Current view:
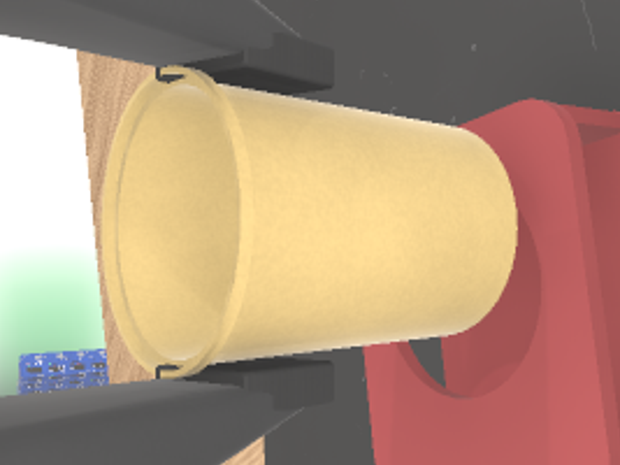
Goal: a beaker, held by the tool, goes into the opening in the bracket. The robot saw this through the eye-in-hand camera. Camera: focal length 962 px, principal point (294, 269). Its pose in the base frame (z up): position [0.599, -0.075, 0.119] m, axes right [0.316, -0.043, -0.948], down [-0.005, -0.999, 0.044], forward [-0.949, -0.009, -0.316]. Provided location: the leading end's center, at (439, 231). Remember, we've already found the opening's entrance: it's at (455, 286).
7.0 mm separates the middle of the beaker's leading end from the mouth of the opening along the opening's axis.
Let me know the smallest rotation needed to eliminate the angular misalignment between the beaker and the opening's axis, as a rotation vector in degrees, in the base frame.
[0, 0, 0]
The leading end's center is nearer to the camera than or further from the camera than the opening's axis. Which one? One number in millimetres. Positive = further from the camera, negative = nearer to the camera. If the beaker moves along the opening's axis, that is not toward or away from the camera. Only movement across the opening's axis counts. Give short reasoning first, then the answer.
Leading end at (439, 231), opening at (455, 286)
Gap along the axis ≈ 7.0 mm
Pushed straight in, it lands at (467, 232)
Its miss has a component of 11.3 px nearer to the camera
Scale that way ≈ 3.73 px/mm
Offset = 11.3 / 3.73 = 3.0 mm
=> -3.0
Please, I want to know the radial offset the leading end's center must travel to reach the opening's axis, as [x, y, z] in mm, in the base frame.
[-3.1, -10.2, 1.3]
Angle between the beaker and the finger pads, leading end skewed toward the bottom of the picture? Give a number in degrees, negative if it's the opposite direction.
0
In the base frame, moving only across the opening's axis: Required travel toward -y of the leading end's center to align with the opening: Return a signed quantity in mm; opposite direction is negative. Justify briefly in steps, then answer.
Move toward the bottom of the picture ≈ 10.3 mm, along [-0.02, -1.00, 0.05]
Move further from the camera ≈ 3.0 mm, along [-0.96, 0.03, 0.27]
y: 10.3 × -1.0 + 3.0 × 0.03 = -10.2 mm
=> +10.2
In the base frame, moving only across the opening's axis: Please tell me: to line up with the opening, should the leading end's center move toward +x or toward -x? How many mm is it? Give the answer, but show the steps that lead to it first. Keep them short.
Move toward the bottom of the picture ≈ 10.3 mm, along [-0.02, -1.00, 0.05]
Move further from the camera ≈ 3.0 mm, along [-0.96, 0.03, 0.27]
x: 10.3 × -0.02 + 3.0 × -0.96 = -3.1 mm
=> -x, 3.1 mm
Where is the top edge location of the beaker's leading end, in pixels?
(440, 127)
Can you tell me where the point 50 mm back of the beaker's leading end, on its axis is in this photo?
(196, 223)
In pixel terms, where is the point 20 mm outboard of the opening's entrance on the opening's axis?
(372, 287)
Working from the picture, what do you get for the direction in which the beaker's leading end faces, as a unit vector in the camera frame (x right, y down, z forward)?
[0.83, 0.00, 0.56]
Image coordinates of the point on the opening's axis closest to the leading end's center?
(427, 287)
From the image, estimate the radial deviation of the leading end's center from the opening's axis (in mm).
10.7 mm
